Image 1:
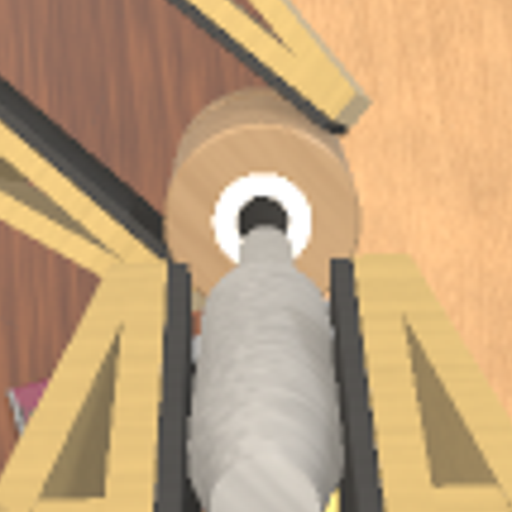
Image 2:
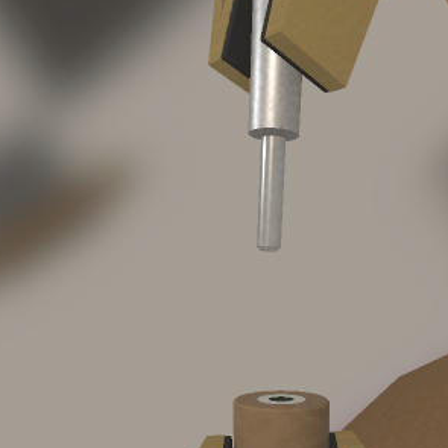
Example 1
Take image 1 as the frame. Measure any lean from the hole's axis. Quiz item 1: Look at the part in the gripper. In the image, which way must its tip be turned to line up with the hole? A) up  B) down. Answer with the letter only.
B
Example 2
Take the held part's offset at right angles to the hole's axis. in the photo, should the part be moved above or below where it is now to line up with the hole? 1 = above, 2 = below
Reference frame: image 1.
2
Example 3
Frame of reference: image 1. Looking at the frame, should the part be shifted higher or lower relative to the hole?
Lower
